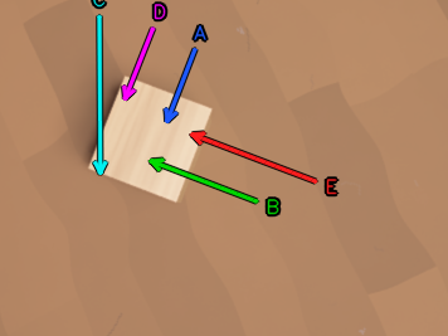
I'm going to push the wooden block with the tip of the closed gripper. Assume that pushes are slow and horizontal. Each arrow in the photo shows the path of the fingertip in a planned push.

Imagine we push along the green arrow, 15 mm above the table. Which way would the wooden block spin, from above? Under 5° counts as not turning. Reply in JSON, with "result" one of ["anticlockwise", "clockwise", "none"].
{"result": "clockwise"}
